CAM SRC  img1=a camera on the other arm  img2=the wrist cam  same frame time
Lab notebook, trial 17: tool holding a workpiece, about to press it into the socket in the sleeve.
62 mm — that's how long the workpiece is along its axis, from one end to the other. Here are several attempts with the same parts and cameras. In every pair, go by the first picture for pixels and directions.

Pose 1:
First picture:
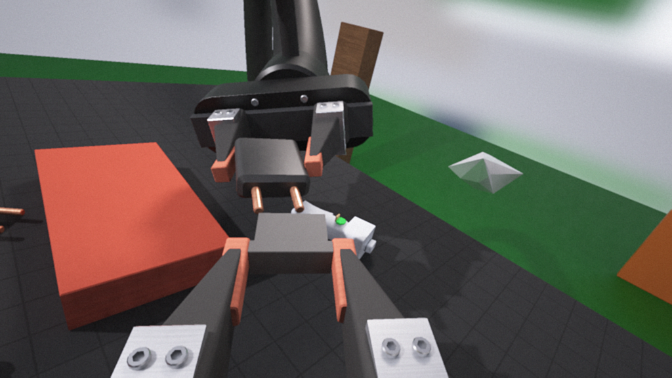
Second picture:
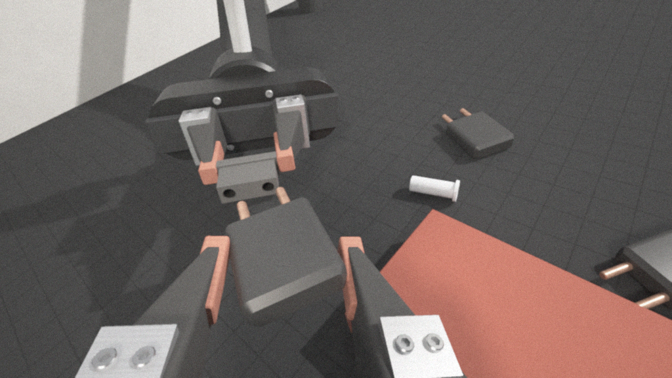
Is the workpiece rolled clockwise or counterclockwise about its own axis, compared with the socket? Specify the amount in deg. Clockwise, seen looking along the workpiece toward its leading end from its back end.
Counterclockwise, 5.0 degrees
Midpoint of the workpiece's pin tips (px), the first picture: [279, 210]

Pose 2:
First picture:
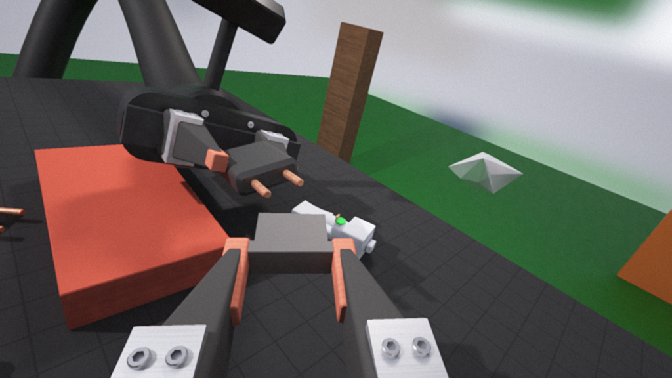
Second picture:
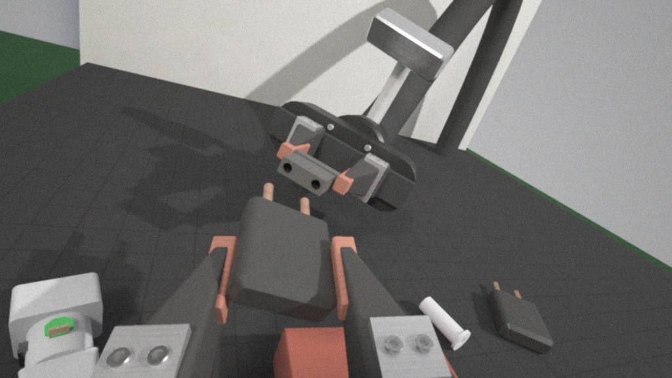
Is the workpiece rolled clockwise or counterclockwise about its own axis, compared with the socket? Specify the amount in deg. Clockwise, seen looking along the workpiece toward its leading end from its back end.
Clockwise, 5.9 degrees
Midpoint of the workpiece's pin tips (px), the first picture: [284, 188]
